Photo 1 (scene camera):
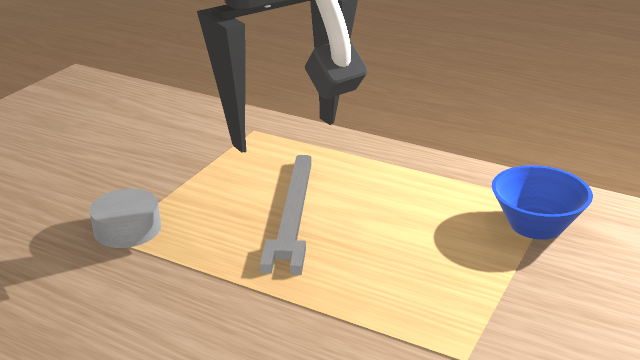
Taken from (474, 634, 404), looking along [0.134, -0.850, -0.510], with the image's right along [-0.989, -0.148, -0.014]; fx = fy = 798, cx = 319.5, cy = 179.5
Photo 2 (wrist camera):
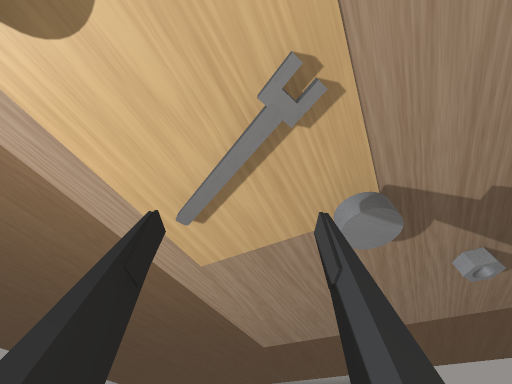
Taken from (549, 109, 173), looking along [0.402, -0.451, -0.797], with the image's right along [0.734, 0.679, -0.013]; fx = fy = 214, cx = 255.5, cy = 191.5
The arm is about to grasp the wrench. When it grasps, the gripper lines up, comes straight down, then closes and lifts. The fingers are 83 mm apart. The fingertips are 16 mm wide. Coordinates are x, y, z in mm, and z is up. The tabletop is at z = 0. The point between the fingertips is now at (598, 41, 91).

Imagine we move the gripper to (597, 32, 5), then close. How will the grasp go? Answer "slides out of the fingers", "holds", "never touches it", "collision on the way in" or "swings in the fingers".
holds

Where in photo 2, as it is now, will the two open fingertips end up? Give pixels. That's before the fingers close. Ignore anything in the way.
(191, 156) and (286, 157)

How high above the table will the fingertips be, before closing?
5 mm
